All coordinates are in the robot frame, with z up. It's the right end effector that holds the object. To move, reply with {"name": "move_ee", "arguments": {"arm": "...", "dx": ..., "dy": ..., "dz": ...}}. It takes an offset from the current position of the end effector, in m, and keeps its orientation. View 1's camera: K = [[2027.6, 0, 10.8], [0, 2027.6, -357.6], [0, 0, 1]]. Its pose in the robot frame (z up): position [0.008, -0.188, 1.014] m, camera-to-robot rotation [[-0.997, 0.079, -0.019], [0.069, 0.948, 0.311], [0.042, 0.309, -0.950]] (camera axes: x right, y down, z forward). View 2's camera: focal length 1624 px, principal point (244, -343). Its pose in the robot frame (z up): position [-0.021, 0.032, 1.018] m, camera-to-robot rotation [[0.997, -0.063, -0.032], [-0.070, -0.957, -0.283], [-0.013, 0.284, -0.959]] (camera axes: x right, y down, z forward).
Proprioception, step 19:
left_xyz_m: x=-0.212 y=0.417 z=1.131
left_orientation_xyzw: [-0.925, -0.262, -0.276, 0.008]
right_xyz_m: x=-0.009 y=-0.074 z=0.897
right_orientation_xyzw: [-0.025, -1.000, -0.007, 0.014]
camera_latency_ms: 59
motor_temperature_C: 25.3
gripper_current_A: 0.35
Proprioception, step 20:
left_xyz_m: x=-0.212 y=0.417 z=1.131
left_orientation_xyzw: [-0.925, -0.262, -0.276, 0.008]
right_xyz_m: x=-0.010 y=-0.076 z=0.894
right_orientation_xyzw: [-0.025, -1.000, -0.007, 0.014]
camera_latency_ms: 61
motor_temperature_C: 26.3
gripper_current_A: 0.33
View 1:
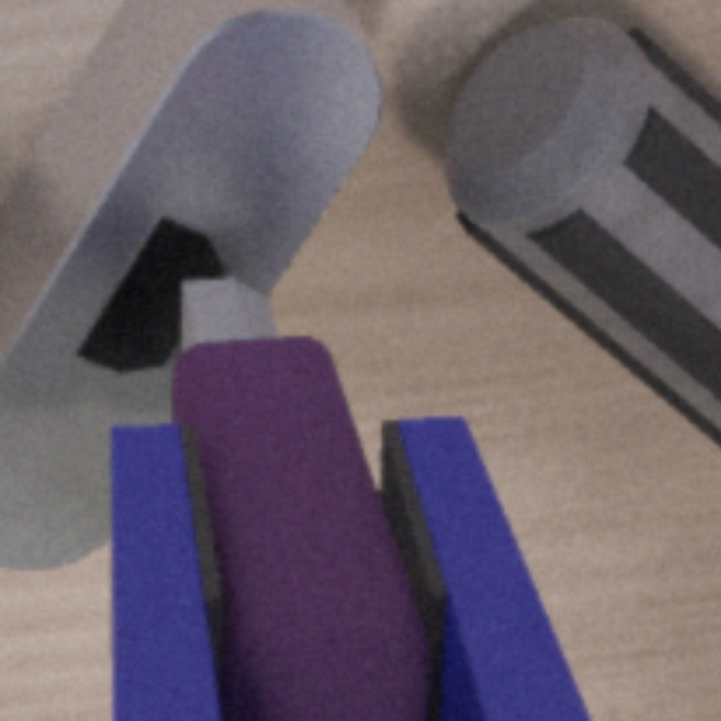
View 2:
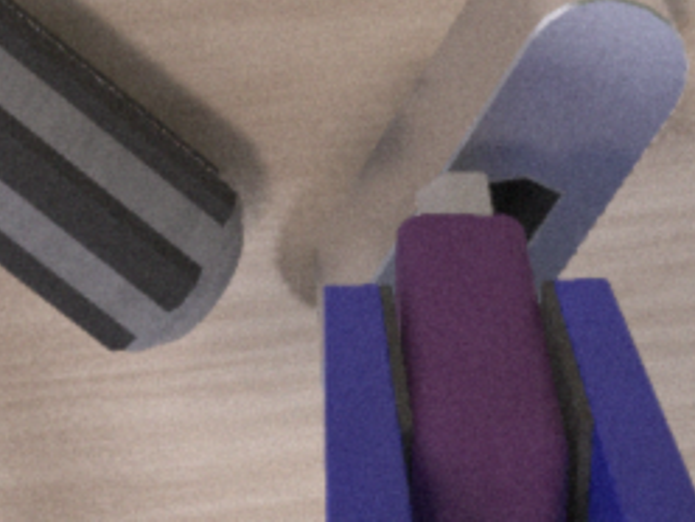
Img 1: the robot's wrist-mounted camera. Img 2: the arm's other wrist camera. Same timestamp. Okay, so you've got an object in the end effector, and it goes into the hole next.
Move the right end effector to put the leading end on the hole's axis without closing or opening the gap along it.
{"name": "move_ee", "arguments": {"arm": "right", "dx": 0.005, "dy": -0.003, "dz": 0.000}}
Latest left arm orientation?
[-0.925, -0.262, -0.276, 0.008]
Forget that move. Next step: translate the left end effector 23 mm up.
{"name": "move_ee", "arguments": {"arm": "left", "dx": 0.000, "dy": 0.000, "dz": 0.023}}
